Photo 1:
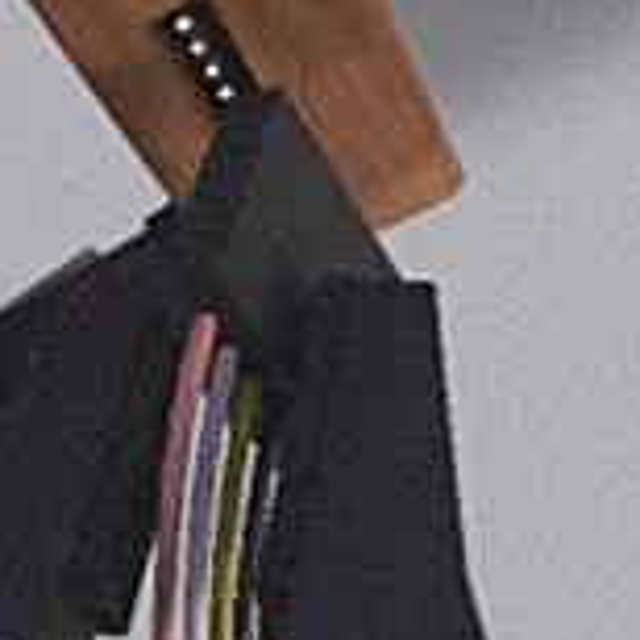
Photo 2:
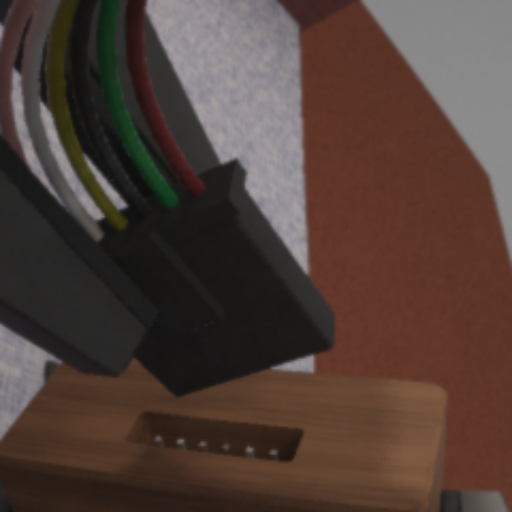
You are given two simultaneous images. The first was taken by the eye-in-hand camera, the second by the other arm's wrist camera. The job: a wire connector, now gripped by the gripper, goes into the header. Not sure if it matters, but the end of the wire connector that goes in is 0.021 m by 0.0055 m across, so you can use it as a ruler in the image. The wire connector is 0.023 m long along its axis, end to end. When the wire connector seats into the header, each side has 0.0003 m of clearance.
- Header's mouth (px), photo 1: (223, 94)
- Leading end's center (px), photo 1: (315, 194)
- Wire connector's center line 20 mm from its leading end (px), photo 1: (270, 369)
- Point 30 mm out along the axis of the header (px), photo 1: (328, 396)
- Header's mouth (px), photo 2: (212, 435)
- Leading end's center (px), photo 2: (253, 357)
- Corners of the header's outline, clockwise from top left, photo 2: (142, 411), (305, 429), (292, 463), (122, 442)
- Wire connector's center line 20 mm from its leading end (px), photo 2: (150, 240)
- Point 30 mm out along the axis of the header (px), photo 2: (172, 200)
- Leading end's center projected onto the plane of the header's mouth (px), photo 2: (261, 420)
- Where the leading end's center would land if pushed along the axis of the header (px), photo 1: (285, 112)
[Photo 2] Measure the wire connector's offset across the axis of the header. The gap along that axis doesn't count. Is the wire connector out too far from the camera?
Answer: Yes
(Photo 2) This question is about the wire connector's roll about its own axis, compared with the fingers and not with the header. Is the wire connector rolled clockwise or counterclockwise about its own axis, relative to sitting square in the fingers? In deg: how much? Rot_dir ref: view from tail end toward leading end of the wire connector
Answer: Counterclockwise, 23°
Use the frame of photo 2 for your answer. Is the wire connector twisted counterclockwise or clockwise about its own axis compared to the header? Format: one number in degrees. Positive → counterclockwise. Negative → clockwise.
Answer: 8
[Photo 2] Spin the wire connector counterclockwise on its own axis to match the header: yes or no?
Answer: No
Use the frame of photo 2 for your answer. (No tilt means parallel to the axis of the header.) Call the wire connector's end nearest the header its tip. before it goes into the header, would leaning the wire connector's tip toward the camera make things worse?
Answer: no
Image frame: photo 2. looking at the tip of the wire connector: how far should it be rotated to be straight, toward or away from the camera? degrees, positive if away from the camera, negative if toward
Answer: -10°
